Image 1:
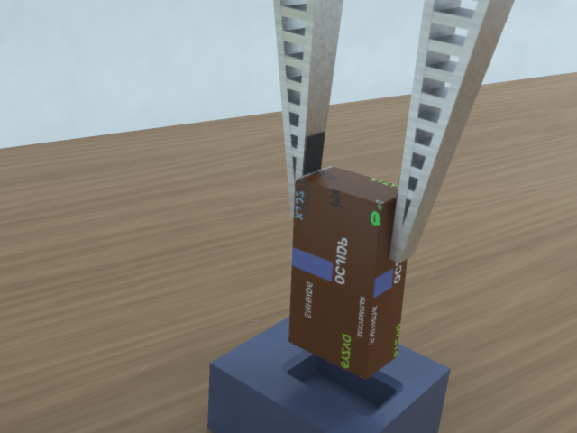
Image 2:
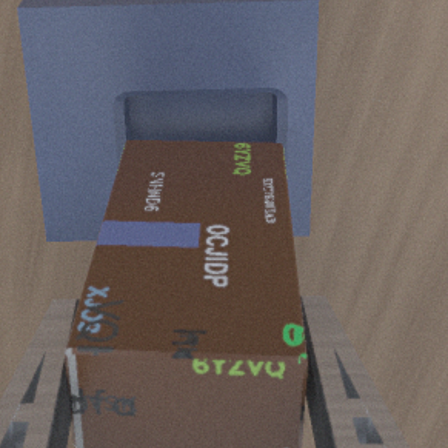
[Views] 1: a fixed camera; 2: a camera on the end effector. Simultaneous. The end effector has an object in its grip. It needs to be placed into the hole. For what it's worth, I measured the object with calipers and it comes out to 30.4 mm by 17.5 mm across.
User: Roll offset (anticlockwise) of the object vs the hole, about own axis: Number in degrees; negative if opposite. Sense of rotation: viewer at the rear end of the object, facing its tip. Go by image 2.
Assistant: -1.2
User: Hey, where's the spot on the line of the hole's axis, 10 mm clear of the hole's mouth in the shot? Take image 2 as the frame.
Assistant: (201, 164)
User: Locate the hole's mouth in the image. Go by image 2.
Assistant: (201, 139)
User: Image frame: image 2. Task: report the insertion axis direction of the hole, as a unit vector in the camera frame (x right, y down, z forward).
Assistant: [0.01, -0.39, 0.92]
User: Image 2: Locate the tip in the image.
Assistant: (203, 179)
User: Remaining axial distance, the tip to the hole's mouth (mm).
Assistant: 11.7 mm
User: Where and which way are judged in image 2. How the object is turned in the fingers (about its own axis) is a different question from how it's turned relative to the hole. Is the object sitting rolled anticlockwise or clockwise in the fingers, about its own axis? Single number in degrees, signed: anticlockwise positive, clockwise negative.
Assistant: 0.0
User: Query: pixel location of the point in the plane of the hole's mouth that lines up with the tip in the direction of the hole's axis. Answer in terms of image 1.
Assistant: (338, 380)
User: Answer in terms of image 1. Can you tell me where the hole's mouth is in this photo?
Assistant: (341, 376)
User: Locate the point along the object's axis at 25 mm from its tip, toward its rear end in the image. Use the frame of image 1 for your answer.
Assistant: (347, 278)
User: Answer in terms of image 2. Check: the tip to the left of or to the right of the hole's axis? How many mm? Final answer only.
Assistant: 0.4 mm right
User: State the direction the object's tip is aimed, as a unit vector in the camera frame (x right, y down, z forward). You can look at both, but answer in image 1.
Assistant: [-0.03, 0.93, 0.37]
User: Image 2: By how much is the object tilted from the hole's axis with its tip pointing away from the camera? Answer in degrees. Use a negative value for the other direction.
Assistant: 0.3
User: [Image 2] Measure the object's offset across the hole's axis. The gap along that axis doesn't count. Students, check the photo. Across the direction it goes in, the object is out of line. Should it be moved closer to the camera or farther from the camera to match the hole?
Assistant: Closer
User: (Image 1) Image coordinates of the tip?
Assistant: (342, 349)
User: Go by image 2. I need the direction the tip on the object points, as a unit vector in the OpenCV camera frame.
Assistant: [0.06, -0.39, 0.92]
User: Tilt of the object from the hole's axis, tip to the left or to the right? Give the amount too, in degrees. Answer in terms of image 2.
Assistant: 3.2° right
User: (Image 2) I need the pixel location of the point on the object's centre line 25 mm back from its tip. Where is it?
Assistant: (197, 259)
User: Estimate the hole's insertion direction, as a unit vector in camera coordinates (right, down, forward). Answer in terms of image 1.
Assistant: [-0.07, 0.91, 0.41]
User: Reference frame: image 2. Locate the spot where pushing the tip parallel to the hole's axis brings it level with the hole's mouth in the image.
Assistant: (203, 149)
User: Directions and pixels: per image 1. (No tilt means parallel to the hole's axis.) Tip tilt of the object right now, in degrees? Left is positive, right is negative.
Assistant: -2.5°
